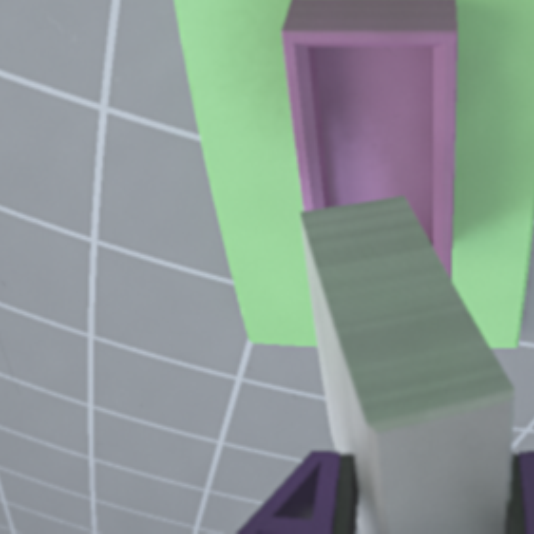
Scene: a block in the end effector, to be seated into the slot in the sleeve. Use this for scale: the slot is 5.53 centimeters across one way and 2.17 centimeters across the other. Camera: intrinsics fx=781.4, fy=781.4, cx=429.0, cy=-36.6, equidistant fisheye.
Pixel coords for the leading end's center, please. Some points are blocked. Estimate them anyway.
(362, 324)

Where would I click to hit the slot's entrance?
(375, 175)

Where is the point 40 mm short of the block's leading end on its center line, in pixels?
(432, 500)

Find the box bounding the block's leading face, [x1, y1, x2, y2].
[304, 198, 411, 426]

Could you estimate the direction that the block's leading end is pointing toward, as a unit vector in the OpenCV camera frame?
[-0.29, -0.22, 0.93]

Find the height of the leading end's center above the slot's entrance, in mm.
28 mm

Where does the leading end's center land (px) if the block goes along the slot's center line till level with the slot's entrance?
(372, 210)

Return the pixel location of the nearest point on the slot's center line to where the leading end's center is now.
(366, 290)

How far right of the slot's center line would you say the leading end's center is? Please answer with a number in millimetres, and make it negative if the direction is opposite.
0

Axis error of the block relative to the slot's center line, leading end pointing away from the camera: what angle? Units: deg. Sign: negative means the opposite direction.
15

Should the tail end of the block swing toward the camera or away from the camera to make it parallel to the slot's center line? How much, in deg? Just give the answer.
Away, 15 degrees

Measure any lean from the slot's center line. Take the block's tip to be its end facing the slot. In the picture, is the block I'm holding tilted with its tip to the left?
Yes

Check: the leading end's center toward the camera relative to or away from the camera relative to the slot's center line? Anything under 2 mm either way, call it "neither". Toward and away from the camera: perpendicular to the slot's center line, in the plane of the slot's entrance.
Away

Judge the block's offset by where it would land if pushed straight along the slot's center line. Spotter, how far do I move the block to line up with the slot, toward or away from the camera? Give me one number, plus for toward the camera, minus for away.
+9 mm

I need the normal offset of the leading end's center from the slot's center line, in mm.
9 mm
